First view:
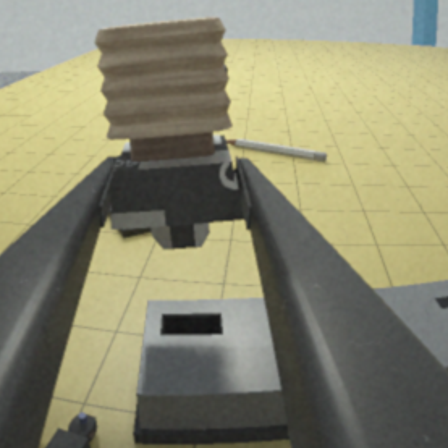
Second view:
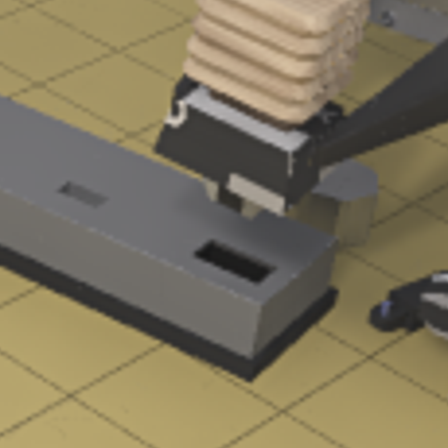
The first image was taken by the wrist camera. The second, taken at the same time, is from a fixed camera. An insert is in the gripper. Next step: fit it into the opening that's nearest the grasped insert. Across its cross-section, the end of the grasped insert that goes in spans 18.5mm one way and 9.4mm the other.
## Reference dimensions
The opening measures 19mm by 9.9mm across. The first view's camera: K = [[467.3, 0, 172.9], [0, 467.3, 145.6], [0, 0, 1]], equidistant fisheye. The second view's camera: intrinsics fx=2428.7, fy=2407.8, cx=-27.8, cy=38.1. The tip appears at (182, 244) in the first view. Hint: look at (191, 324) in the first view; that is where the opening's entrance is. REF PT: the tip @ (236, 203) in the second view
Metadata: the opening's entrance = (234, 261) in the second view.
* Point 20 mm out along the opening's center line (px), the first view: (190, 276)
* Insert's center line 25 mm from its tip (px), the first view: (175, 173)
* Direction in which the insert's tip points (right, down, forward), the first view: [0.09, 0.96, 0.28]
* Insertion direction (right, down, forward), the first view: [0.03, 0.94, 0.33]
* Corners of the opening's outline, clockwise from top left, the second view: (195, 255), (213, 241), (273, 267), (256, 282)
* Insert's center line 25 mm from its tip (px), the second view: (255, 126)
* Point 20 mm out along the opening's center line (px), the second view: (246, 199)
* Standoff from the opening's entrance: 25.0 mm
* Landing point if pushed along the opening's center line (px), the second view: (221, 282)
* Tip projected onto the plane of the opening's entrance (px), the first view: (184, 303)
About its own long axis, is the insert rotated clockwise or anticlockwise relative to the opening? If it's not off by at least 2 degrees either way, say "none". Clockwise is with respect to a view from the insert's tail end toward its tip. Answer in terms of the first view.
none
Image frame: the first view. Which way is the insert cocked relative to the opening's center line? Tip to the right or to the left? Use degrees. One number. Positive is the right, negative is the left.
4
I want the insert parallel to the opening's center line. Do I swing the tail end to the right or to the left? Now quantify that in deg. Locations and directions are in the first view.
4 degrees right
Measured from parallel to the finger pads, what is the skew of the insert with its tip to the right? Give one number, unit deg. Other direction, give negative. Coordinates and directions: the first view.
6
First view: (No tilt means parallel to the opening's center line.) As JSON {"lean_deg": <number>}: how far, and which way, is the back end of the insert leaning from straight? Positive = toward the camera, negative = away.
{"lean_deg": -3}
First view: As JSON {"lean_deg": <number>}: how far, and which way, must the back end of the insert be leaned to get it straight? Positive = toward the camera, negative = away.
{"lean_deg": 3}
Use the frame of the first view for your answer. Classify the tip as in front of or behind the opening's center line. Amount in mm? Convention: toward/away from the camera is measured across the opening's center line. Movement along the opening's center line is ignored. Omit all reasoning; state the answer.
11.7 mm behind
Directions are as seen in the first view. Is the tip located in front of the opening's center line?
No
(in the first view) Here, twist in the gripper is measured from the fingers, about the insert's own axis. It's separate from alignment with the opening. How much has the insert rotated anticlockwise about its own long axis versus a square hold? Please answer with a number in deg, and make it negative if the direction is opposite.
0
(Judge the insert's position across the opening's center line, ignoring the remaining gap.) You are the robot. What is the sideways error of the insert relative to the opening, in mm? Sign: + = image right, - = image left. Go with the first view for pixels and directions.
-2.4 mm
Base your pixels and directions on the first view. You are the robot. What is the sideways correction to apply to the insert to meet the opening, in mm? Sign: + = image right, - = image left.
+2.4 mm
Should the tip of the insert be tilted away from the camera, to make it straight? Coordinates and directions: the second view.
No
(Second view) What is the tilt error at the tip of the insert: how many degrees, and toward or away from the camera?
4° away from the camera
